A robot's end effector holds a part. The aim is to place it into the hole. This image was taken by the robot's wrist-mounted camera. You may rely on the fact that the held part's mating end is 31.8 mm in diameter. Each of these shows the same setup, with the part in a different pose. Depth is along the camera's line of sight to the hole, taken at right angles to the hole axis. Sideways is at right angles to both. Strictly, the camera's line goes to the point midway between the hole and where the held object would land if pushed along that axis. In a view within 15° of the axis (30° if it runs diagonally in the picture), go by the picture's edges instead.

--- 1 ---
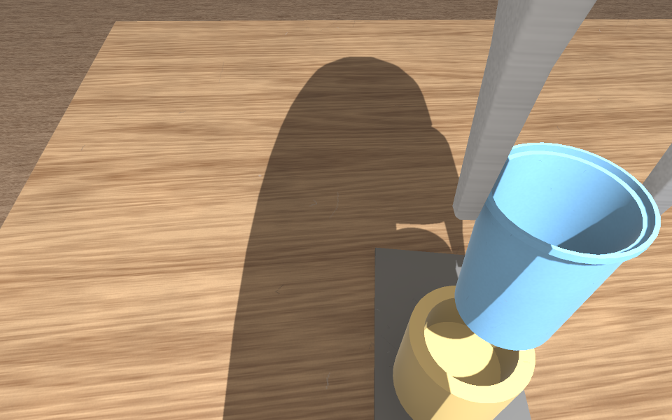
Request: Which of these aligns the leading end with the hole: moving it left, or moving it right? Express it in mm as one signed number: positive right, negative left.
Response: -2.9
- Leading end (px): [504, 303]
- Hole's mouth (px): [471, 338]

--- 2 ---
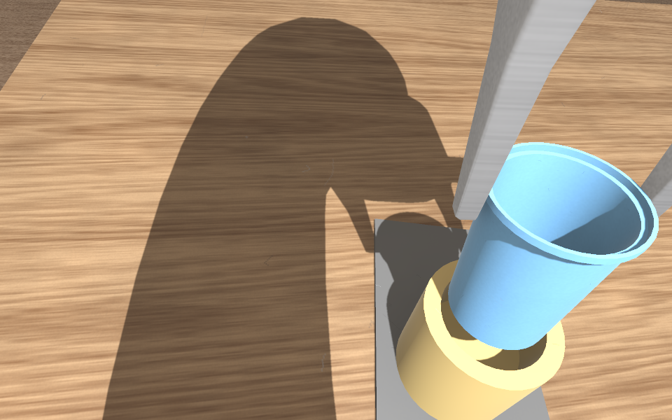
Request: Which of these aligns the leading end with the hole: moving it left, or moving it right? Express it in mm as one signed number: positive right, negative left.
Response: 1.8
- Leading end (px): [496, 303]
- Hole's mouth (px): [493, 316]

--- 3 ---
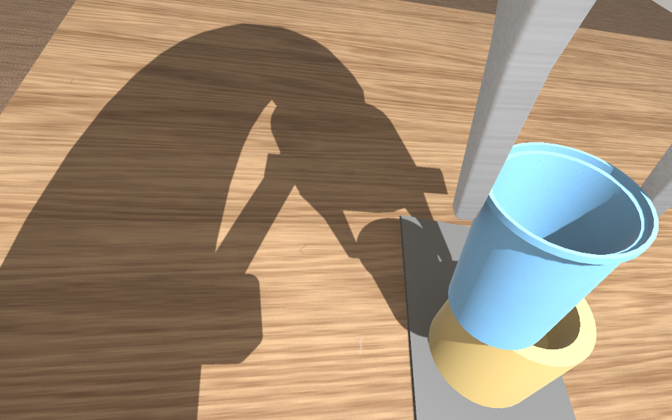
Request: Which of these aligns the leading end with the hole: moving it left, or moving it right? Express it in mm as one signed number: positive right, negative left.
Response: 7.3
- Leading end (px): [496, 303]
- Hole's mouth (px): [531, 302]
